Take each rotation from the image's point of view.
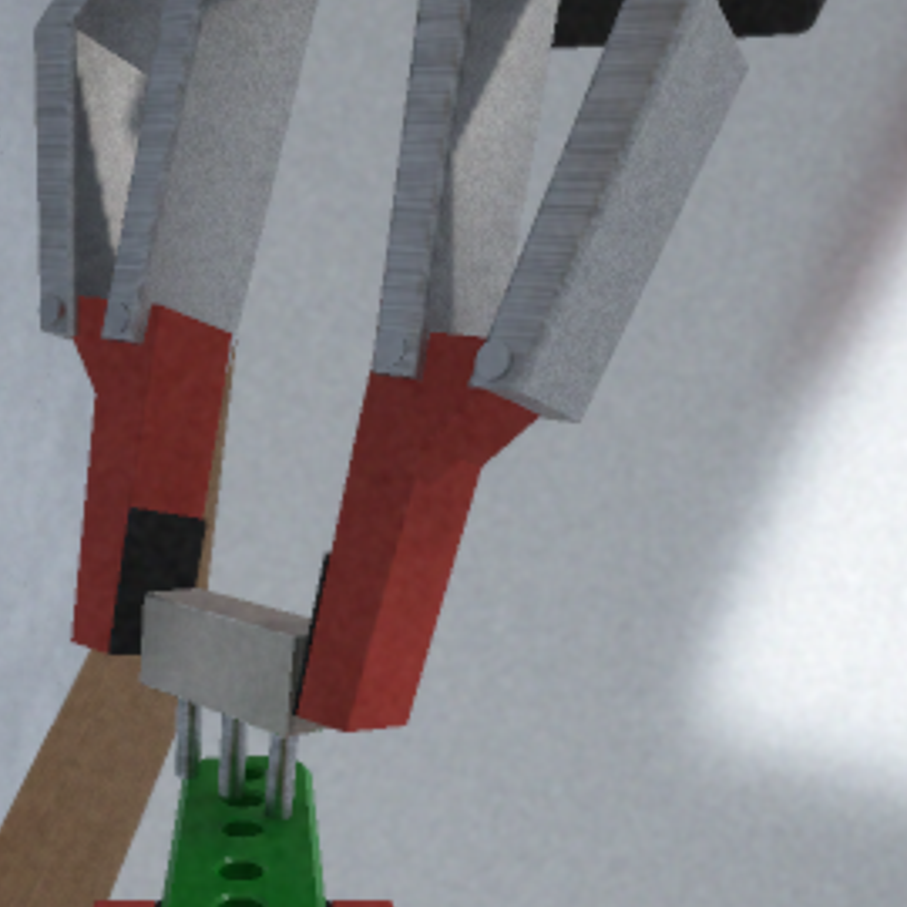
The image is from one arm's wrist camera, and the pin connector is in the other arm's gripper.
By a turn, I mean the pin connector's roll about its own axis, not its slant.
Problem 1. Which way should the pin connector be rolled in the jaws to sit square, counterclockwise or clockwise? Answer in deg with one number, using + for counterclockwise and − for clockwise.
9
